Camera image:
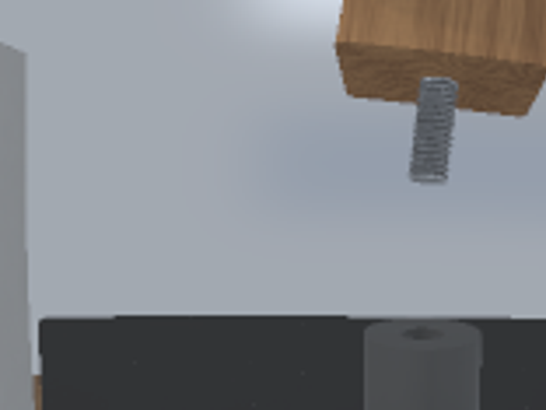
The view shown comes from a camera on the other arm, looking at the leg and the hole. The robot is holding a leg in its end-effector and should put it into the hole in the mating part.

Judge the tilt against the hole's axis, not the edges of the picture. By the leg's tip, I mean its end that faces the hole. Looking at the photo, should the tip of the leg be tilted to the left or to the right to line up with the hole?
To the right.
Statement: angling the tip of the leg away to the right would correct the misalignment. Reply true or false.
true
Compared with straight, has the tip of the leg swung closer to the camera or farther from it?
closer
